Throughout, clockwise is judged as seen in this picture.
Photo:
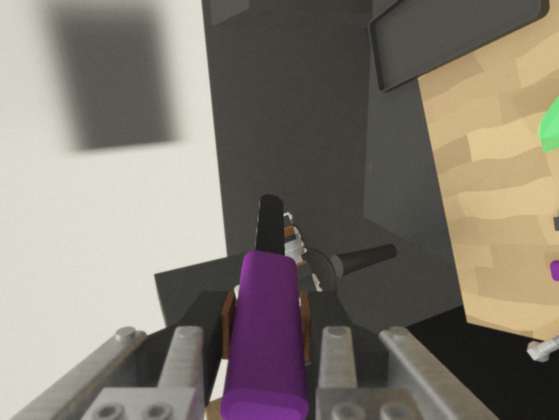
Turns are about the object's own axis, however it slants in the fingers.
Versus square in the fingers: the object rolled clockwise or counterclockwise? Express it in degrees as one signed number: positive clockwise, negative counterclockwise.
12
